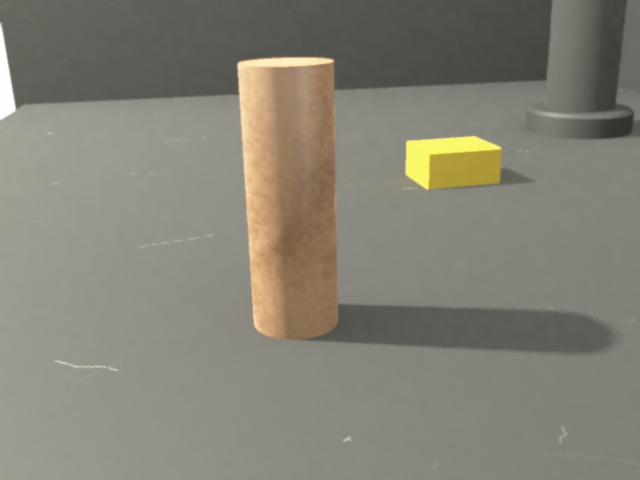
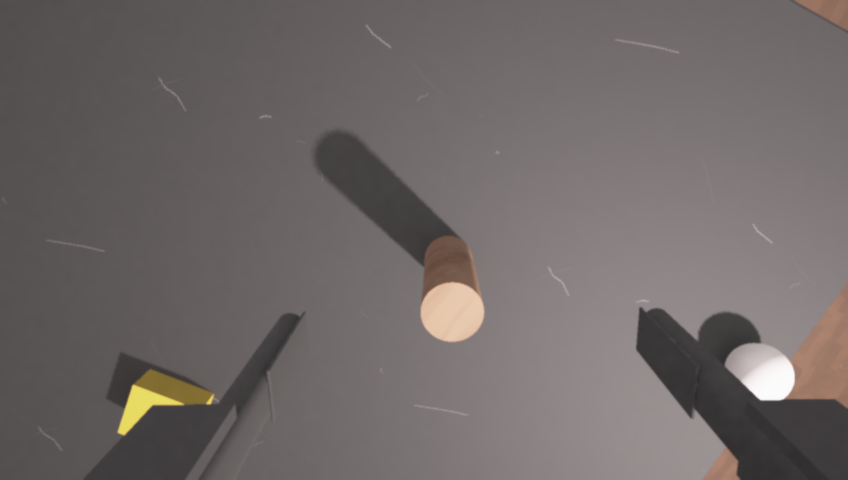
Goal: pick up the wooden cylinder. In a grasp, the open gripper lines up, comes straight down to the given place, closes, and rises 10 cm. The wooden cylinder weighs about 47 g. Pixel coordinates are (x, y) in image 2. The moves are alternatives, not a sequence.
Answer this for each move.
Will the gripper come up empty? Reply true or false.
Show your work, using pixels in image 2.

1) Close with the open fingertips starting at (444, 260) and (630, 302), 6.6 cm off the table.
Way in: a finger hits the wooden cylinder at (442, 283).
Answer: true

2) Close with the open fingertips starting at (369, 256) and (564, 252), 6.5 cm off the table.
Way in: clear.
The fingers overlap it by 3.1 cm from their tips.
They only catch its edge, so the first finger pushes it aside.
Answer: true
